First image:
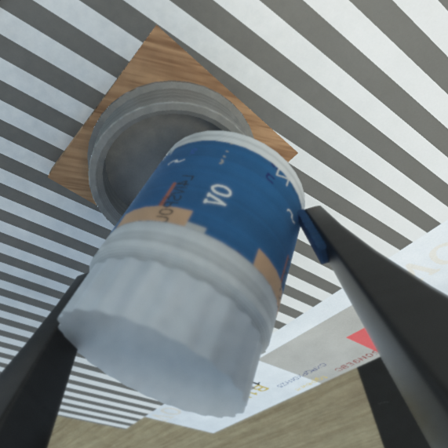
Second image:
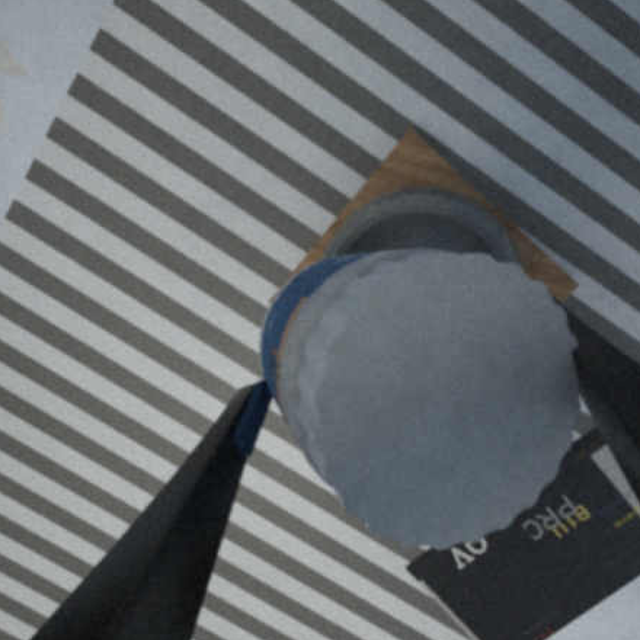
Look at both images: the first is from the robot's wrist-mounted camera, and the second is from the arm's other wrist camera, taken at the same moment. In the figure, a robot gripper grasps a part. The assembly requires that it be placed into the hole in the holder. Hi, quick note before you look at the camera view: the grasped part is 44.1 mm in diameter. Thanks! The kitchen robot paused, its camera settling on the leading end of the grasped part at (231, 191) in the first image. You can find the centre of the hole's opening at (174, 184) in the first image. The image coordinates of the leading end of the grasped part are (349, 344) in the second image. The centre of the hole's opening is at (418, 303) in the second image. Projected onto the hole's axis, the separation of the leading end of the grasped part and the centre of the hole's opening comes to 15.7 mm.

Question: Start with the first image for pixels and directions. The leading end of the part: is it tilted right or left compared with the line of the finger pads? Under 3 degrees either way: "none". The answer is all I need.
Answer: Right

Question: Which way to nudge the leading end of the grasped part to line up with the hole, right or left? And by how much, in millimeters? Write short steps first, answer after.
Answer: Leading end at (231, 191), hole at (174, 184)
Gap along the axis ≈ 15.7 mm
Pushed straight in, it lands at (224, 164)
Its miss has a component of 52.4 px right
Scale that way ≈ 2.95 px/mm
Offset = 52.4 / 2.95 = 17.8 mm
Answer: 17.8 mm left

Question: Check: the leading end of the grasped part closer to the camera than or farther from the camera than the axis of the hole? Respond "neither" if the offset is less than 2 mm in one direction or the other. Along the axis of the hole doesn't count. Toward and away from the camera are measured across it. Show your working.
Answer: The first image: leading end at (231, 191), hole at (174, 184)
The second image: leading end at (349, 344), hole at (418, 303)
Let g be the gap along the axis, d the offset away from the first image's camera, and s the offset to the right in the first image
s ≈ 17.8 mm
In the first image it looks 2.7 mm out along the axis: 0.54 g + 0.83 d - 0.11 s = 2.7
In the second image it looks 11.6 mm out along the axis: 0.23 g - 0.95 d + 0.2 s = 11.6
Solving: g = 15.8 mm, d = -4.6 mm
Answer: Closer

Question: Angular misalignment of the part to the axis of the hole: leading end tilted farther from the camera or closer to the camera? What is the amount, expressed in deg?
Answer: 6 degrees closer
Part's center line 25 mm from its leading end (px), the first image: (202, 252)
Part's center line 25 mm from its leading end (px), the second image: (383, 362)
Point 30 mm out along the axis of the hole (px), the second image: (416, 335)
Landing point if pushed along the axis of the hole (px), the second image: (358, 327)

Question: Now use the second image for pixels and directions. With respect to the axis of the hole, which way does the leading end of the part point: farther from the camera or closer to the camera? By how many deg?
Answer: 17 degrees farther

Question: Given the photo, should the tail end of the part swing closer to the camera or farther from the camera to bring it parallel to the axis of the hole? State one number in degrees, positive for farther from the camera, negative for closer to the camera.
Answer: 17

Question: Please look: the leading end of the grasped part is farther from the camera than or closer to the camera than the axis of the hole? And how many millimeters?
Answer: 11.8 mm farther
